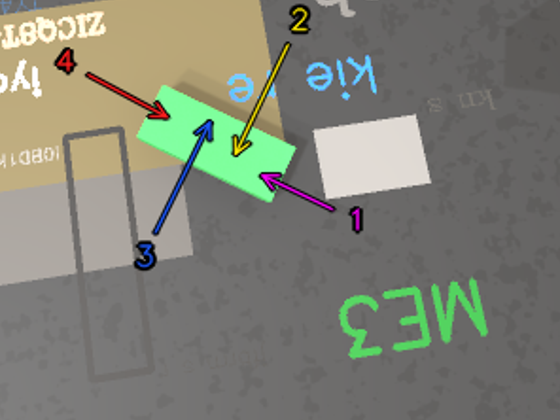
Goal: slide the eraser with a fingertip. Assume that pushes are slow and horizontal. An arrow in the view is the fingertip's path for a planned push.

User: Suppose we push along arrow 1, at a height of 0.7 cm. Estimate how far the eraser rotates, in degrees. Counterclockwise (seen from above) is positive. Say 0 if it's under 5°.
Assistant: 0
